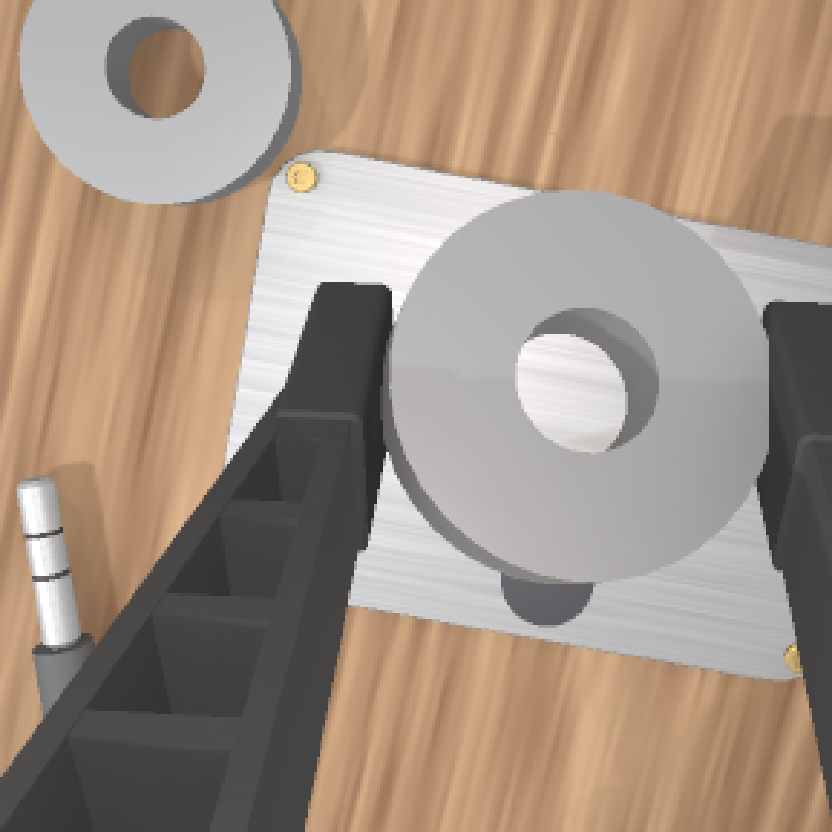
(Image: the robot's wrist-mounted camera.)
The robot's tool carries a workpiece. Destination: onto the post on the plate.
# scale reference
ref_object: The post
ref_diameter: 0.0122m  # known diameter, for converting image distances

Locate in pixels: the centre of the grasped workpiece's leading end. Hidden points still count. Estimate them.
(561, 399)

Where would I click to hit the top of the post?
(547, 581)

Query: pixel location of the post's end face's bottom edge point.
(547, 626)

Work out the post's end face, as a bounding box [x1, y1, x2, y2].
[501, 535, 594, 626]

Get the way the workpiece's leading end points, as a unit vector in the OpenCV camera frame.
[-0.19, 0.20, 0.96]

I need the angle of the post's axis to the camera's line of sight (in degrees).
17°

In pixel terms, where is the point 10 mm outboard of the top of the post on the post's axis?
(551, 605)

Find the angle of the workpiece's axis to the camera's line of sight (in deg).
17°

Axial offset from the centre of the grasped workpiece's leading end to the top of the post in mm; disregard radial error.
10.3 mm

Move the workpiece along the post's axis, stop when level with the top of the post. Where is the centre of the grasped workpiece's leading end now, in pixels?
(556, 387)

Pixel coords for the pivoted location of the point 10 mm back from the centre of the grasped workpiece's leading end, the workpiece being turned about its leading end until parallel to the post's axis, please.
(566, 412)

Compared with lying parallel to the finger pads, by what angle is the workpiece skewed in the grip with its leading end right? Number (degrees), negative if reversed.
-11

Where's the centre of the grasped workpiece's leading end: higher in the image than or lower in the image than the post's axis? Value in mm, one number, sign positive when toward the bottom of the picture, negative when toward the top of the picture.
-25.6

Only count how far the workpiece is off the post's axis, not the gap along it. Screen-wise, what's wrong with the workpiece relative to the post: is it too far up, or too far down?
It's too far up on the screen.

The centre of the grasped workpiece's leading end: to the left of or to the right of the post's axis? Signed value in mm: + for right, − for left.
1.0

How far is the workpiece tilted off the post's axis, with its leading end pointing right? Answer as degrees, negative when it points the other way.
-11

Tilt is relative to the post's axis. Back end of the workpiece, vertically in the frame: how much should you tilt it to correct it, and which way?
18°, down

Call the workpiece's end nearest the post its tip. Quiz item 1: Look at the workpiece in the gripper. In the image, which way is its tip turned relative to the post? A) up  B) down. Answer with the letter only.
B

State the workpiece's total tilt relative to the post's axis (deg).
21°

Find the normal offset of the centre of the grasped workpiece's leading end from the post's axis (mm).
25.6 mm
